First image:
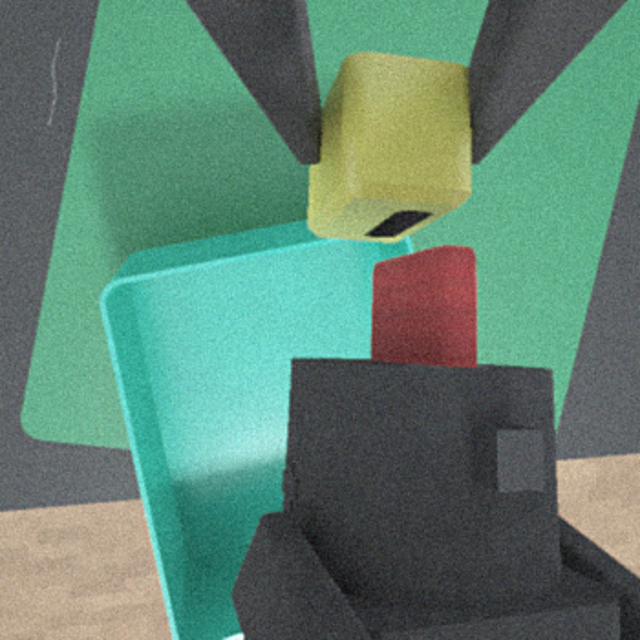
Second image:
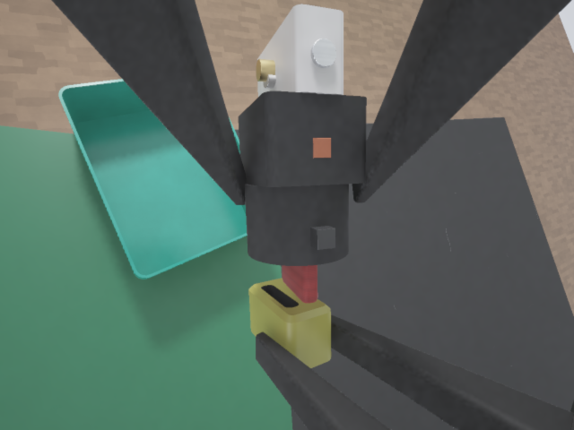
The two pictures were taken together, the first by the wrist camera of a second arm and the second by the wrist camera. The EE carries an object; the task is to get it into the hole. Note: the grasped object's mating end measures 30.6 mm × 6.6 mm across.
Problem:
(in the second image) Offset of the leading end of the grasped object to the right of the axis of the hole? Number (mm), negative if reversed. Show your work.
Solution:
Tip at [298, 289], hole at [278, 295]
Gap along the axis ≈ 9.1 mm
Pushed straight in, it lands at [299, 309]
Its miss has a component of 19.9 px right
Scale that way ≈ 2.08 px/mm
Offset = 19.9 / 2.08 = 9.6 mm
Answer: 9.6

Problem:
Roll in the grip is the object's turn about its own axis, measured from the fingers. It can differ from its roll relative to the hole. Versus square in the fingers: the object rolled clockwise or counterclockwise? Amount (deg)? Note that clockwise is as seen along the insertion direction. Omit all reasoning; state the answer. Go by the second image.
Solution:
19 degrees counterclockwise

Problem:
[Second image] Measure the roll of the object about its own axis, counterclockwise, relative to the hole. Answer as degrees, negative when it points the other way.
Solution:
-10

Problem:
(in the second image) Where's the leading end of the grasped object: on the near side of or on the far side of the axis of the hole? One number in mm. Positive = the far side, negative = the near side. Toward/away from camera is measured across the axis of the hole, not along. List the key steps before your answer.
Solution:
The second image: tip at [298, 289], hole at [278, 295]
The first image: tip at [419, 256], hole at [395, 225]
Let g be the gap along the axis, d the offset away from the second image's camera, and s the offset to the right in the second image
s ≈ 9.6 mm
In the second image it looks 1.9 mm out along the axis: 0.92 g + 0.4 d - 0.01 s = 1.9
In the first image it looks 4.4 mm across the axis (right is positive): -0.7 d - 0.71 s = 4.4
Solving: g = 9.1 mm, d = -16.0 mm
Answer: -16.0

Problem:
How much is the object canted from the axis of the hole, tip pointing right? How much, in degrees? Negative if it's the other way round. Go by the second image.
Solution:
0
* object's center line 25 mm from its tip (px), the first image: [417, 402]
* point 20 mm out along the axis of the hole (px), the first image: [393, 321]
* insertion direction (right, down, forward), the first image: [0.03, -0.97, 0.23]
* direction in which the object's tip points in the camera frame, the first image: [0.04, -0.97, 0.23]
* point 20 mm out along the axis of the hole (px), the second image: [277, 257]
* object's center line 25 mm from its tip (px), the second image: [297, 235]
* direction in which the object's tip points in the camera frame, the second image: [0.03, 0.99, 0.15]
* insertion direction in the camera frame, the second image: [0.03, 0.99, 0.15]
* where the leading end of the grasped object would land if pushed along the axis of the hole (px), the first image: [419, 207]
